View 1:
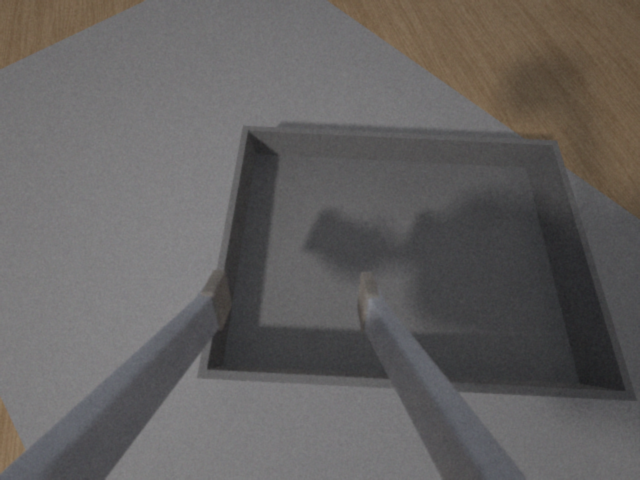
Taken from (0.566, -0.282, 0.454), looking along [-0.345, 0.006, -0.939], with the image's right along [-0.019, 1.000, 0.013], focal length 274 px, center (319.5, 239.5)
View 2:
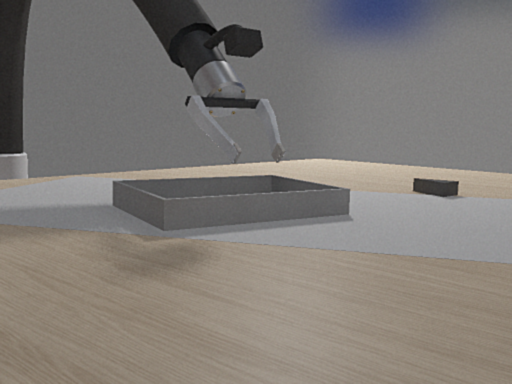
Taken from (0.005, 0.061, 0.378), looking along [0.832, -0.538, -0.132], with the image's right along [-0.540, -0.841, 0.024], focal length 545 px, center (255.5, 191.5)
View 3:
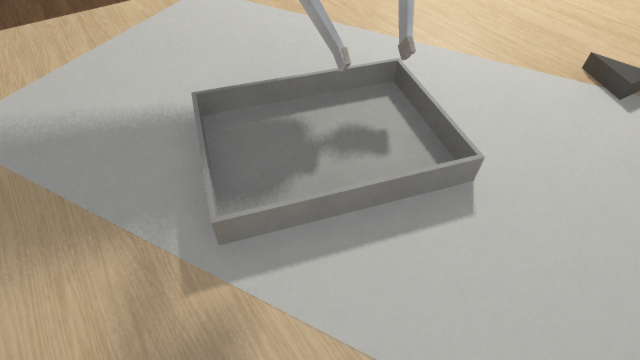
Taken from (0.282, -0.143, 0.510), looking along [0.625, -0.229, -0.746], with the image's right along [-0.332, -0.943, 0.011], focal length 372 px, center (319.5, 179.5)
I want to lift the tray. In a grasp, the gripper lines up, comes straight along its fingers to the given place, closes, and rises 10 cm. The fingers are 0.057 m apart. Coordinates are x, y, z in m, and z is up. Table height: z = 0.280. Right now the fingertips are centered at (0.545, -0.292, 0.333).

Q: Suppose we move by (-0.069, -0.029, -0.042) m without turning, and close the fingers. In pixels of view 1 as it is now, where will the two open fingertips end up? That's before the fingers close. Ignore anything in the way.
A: (218, 194) and (303, 196)

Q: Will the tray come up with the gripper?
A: Yes.

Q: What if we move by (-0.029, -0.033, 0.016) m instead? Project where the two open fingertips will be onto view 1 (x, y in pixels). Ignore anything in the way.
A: (147, 211) and (283, 213)

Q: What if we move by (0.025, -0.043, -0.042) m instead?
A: (167, 345) and (271, 346)

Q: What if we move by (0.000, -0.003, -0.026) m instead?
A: (238, 297) and (346, 298)

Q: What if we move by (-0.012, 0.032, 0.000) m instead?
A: (303, 262) and (428, 264)
